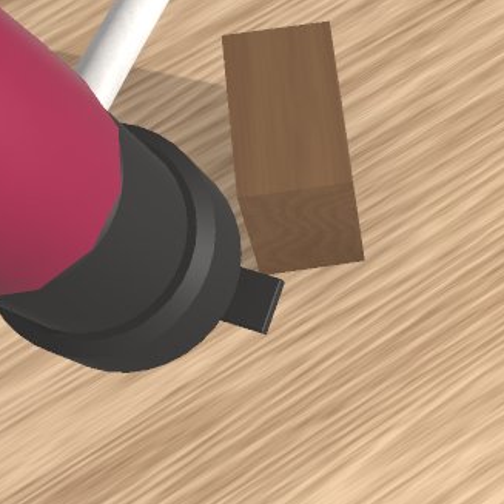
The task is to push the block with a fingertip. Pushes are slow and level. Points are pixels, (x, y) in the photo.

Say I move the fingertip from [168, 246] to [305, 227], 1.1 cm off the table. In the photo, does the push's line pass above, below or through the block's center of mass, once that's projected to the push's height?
Below it

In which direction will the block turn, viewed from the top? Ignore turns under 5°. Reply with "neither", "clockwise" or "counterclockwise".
counterclockwise
